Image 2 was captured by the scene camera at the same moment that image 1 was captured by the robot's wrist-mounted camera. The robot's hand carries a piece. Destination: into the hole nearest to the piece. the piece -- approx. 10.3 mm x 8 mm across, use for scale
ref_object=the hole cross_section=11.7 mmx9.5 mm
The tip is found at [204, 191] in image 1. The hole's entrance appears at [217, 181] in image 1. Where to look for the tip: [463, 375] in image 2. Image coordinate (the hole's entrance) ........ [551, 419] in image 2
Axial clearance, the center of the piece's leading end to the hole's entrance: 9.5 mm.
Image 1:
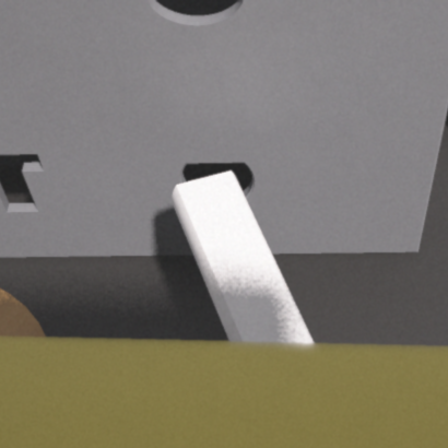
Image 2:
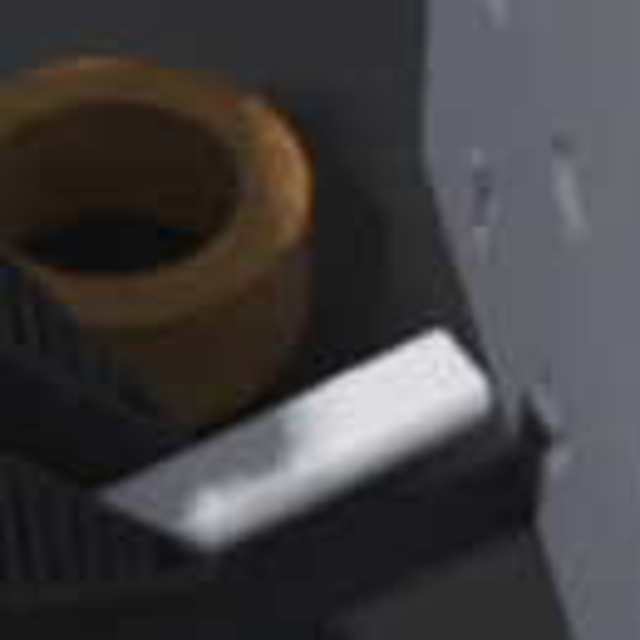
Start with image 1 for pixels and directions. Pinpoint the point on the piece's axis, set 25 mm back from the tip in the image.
[263, 324]
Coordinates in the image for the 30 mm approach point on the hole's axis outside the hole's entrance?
[208, 330]
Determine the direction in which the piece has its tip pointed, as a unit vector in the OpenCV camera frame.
[-0.36, -0.83, 0.42]
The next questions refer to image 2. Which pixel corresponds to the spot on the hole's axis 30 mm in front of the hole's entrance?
[268, 450]
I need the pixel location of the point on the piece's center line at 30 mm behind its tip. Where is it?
[212, 496]
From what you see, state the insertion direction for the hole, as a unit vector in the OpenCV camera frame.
[0.99, -0.10, 0.06]
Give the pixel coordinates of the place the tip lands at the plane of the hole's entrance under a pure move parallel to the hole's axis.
[553, 365]
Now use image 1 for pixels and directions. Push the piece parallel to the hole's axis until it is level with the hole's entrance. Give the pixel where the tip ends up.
[207, 147]
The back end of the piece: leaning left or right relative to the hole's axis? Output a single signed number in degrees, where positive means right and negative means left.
22
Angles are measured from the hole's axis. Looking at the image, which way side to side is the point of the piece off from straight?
Left
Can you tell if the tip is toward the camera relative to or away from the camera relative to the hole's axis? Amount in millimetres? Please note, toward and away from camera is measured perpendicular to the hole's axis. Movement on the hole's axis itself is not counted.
Toward, 6.8 mm
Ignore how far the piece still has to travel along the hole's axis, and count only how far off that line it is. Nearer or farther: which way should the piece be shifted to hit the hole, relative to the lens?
Farther
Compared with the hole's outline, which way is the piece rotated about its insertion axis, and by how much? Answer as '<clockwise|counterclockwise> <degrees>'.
clockwise 3
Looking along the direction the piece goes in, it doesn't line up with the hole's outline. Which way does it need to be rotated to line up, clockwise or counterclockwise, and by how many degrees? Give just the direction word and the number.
counterclockwise 3
